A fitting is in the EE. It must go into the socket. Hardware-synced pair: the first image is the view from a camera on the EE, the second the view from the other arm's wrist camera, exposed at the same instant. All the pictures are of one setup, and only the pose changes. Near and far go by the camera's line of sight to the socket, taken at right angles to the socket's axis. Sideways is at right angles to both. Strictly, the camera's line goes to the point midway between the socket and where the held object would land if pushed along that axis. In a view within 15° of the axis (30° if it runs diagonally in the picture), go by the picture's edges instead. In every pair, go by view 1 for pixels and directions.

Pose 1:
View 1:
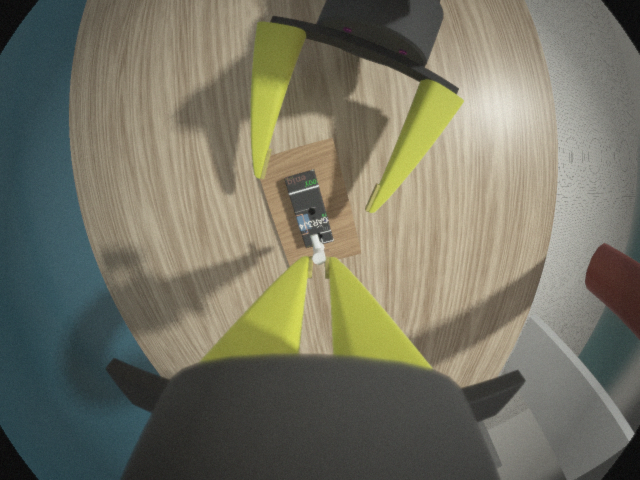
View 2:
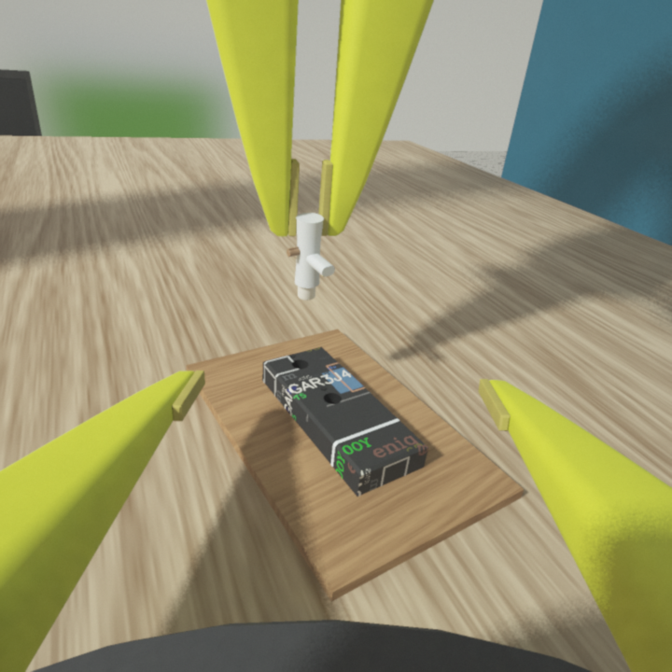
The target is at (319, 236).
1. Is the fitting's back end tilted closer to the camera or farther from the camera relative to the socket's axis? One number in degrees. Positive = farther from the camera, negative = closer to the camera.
-3.8
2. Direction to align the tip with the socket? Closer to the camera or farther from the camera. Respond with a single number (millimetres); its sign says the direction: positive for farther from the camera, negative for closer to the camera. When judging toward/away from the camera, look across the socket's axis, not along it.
3
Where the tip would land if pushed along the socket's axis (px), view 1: (318, 232)

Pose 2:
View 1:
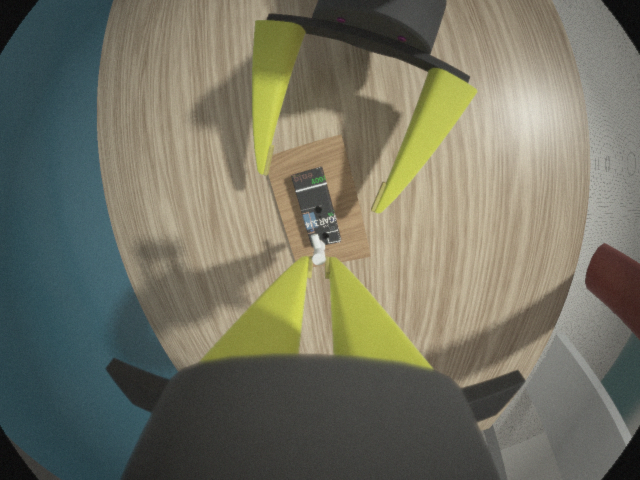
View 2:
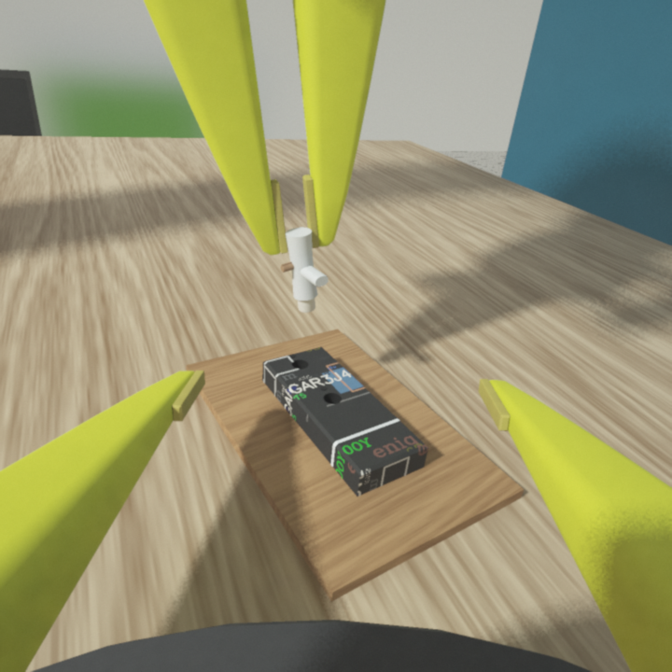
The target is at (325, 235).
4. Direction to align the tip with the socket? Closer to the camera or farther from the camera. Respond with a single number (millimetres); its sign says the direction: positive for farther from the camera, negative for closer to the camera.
1
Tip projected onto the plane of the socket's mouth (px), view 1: (324, 233)

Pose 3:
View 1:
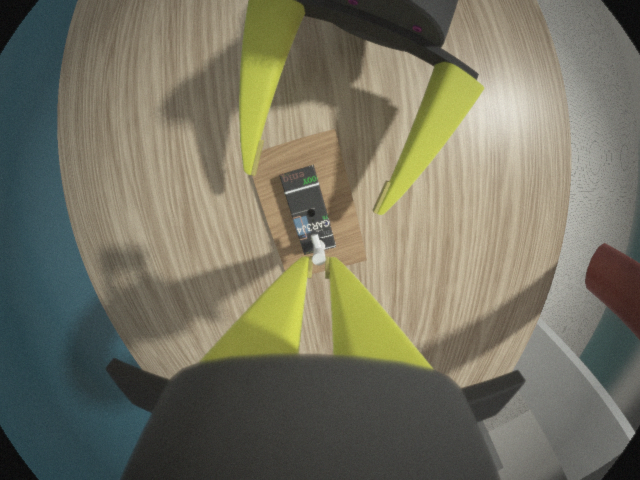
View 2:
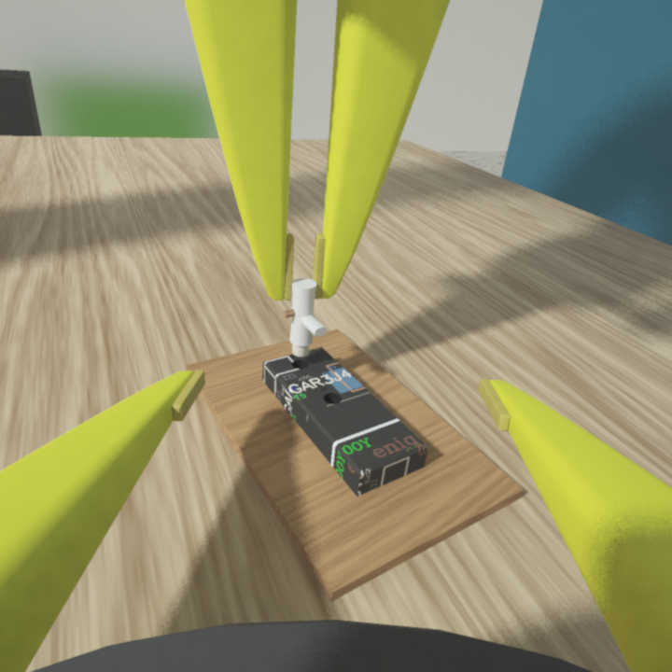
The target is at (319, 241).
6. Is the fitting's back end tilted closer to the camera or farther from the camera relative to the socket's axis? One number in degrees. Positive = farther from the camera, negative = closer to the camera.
0.1
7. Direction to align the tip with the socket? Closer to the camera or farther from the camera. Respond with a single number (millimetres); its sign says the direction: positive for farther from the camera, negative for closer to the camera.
0
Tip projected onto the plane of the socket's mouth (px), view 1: (319, 241)

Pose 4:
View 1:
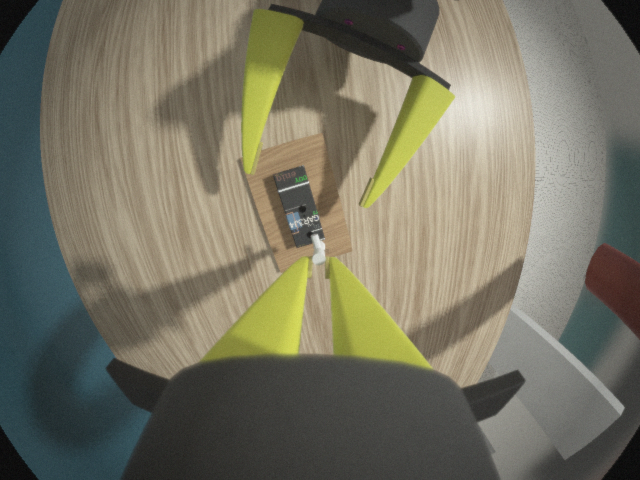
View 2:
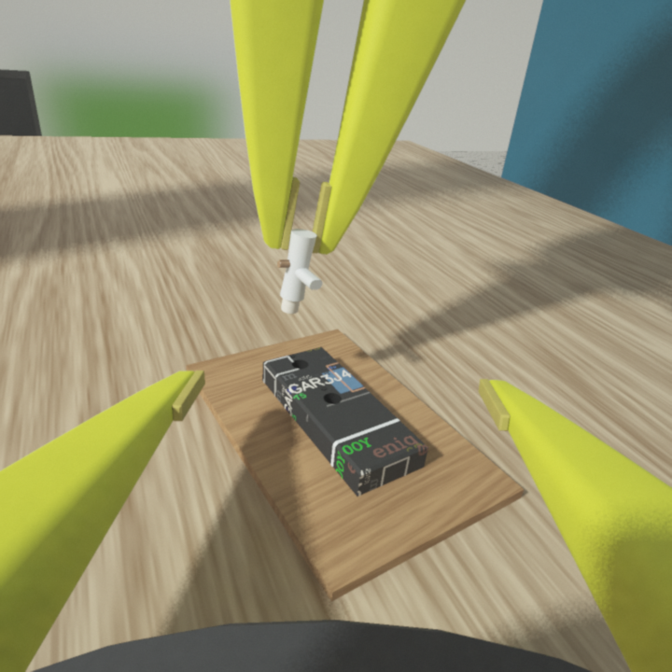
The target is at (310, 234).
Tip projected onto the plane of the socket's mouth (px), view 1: (315, 234)

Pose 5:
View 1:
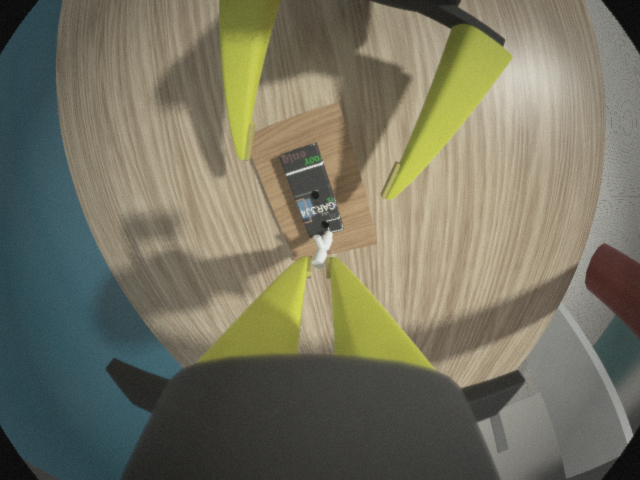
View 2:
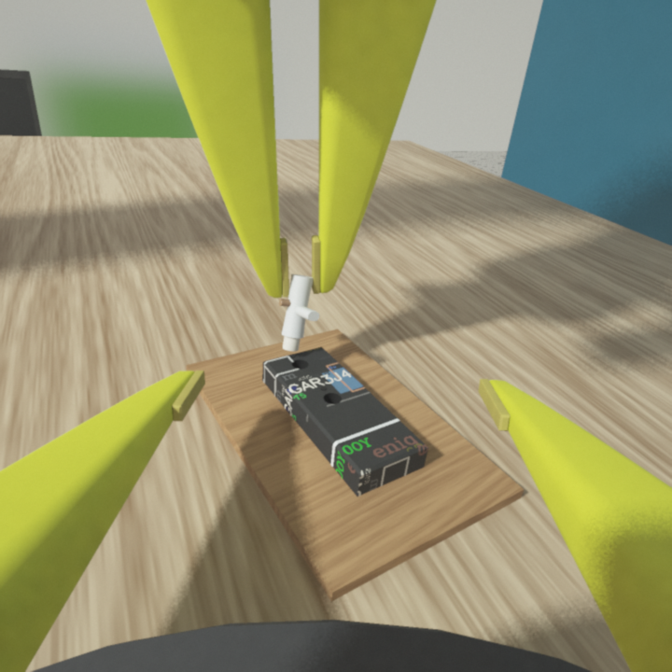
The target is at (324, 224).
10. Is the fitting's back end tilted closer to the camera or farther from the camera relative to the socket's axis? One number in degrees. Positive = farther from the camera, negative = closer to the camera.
19.6
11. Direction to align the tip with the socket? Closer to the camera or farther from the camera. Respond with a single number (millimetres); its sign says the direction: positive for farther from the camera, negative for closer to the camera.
-5
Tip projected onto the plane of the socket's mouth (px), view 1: (328, 231)

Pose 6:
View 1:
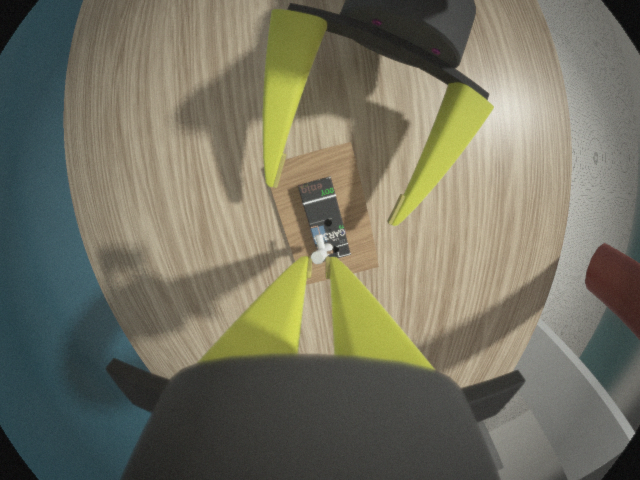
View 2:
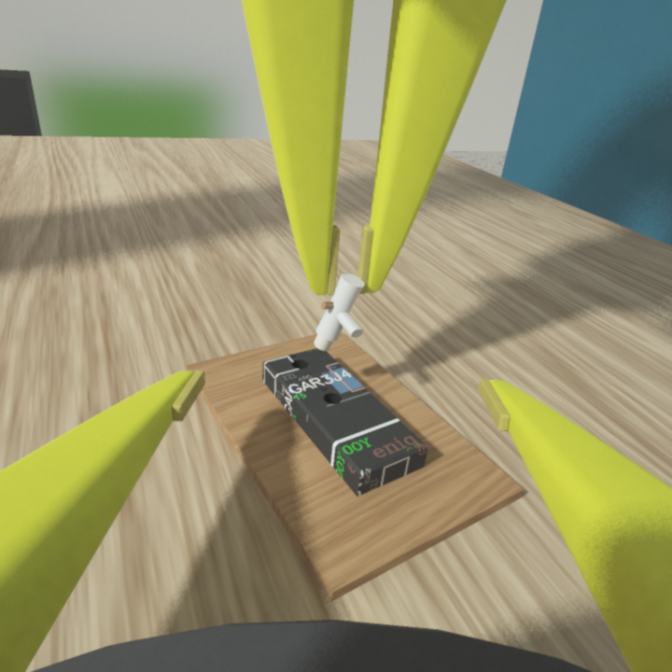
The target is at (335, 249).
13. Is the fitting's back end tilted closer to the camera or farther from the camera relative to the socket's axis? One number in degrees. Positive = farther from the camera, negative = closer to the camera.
-8.7
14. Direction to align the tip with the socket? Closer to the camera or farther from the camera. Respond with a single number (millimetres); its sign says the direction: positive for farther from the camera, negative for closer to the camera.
7
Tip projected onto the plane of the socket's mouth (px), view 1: (328, 241)
